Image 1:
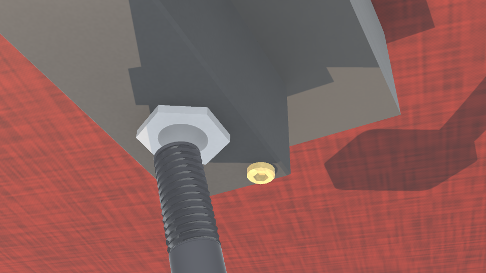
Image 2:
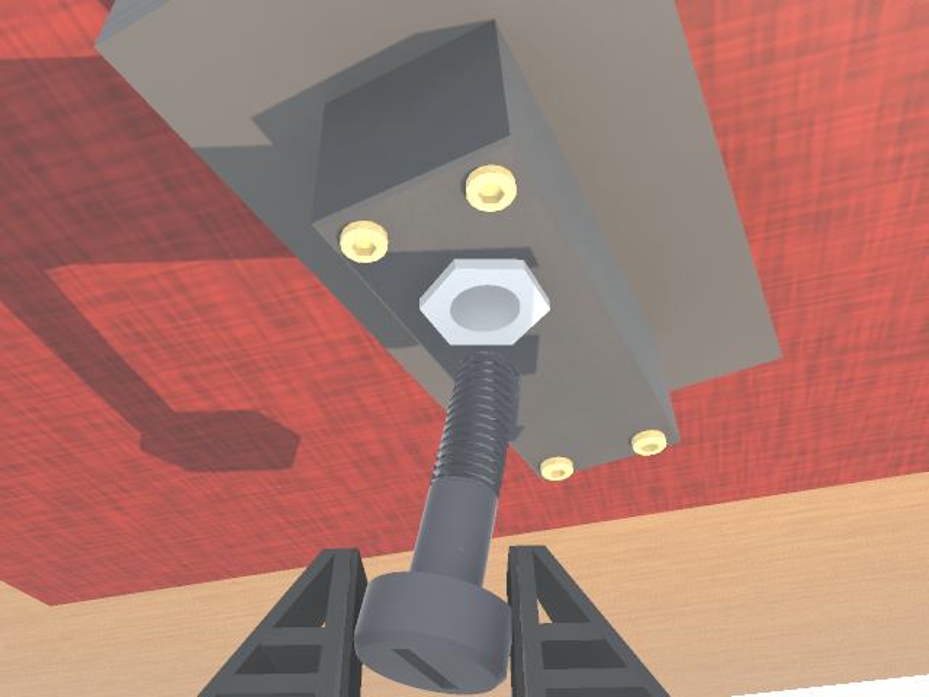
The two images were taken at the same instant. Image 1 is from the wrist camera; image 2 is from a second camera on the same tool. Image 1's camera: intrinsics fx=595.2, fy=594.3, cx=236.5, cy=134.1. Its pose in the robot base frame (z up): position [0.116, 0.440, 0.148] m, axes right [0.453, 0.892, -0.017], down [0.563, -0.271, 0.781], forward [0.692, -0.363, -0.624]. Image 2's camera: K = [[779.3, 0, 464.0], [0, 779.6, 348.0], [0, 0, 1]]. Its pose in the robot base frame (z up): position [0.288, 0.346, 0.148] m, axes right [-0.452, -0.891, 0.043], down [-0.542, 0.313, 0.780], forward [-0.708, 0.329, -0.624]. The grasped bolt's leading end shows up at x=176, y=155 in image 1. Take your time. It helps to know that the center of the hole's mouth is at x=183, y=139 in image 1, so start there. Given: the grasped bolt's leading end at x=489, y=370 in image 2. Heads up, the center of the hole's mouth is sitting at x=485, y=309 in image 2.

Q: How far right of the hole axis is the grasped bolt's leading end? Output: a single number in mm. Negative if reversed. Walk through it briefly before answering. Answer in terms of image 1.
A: Tip at x=176, y=155, hole at x=183, y=139
Gap along the axis ≈ 8.1 mm
Pushed straight in, it lands at x=179, y=124
Its miss has a component of 4.7 px left
Scale that way ≈ 4.62 px/mm
Offset = 4.7 / 4.62 = 1.0 mm
=> -1.0
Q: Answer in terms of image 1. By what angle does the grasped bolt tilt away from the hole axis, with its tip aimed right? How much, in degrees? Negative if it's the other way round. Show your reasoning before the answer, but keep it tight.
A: Tip at x=176, y=155
20 mm back along its center line: x=192, y=240
If it were straight, that would be at x=168, y=241
The difference has a component of 24.5 px right
At about 5.42 px/mm, that's 24.5 / 5.42 = 4.5 mm
Its back end leans asin(4.5 / 20) = 13° that way, so its tip points left
=> -13
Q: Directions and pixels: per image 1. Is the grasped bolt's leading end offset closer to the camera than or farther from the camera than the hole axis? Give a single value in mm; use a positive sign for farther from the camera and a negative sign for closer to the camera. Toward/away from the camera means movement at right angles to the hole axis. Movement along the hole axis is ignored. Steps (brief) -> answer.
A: Image 1: tip at x=176, y=155, hole at x=183, y=139
Image 2: tip at x=489, y=370, hole at x=485, y=309
Let g be the gap along the axis, d the offset away from image 1's camera, and s the offset to the right in image 1
s ≈ -1.0 mm
In image 1 it looks 3.2 mm out along the axis: 0.79 g + 0.61 d = 3.2
In image 2 it looks 9.6 mm out along the axis: 0.75 g - 0.65 d - 0.14 s = 9.6
Solving: g = 8.1 mm, d = -5.2 mm
=> -5.2
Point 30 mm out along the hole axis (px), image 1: x=171, y=264
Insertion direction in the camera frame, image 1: [0.02, -0.78, 0.62]
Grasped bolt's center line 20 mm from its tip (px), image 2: x=466, y=481
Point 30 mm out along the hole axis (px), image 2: x=498, y=477
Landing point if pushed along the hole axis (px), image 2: x=486, y=330
